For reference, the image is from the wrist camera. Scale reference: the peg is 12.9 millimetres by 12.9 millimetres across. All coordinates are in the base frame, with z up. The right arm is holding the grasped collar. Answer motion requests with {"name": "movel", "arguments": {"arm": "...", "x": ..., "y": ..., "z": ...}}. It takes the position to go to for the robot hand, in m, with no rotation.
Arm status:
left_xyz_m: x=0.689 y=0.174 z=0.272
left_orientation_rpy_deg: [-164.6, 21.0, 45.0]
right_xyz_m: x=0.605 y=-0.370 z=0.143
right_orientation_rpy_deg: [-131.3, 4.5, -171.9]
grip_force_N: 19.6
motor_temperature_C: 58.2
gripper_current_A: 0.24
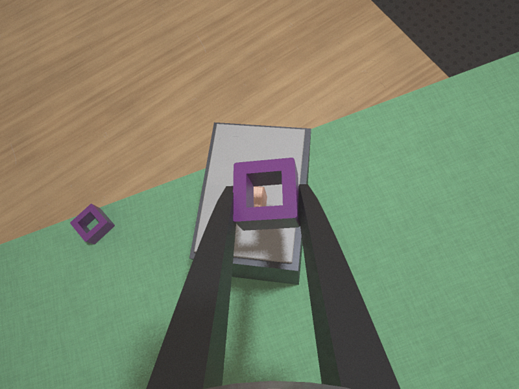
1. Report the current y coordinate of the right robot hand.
-0.370 m
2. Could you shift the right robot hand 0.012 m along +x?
{"name": "movel", "arguments": {"arm": "right", "x": 0.617, "y": -0.370, "z": 0.143}}
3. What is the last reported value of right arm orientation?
[-131.3, 4.5, -171.9]
